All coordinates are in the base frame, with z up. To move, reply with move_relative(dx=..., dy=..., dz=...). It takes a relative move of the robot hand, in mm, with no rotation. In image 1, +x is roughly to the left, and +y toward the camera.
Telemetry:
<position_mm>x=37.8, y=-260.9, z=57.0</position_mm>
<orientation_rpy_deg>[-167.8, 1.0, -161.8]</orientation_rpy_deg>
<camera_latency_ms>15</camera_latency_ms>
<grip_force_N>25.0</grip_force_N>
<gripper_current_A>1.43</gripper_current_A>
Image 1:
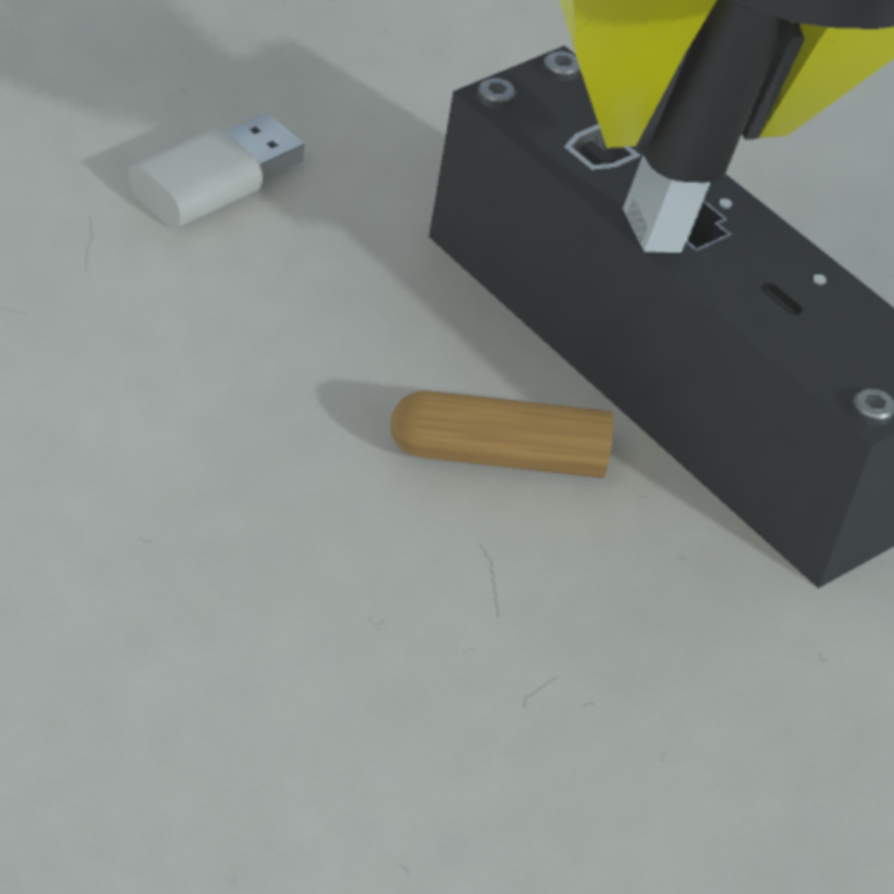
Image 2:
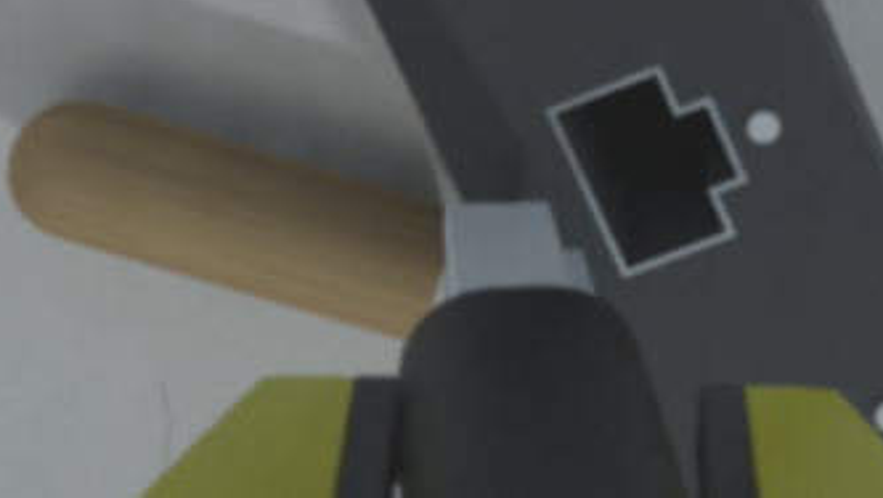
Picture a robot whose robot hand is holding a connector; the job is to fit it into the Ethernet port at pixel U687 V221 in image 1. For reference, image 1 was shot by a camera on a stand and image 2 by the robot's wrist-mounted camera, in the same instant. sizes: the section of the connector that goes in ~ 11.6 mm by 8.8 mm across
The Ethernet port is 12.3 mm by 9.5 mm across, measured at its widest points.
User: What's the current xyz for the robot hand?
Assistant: x=37.8, y=-260.9, z=57.0
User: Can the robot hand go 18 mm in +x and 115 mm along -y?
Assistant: move_relative(dx=18.0, dy=-115.0, dz=0.0)
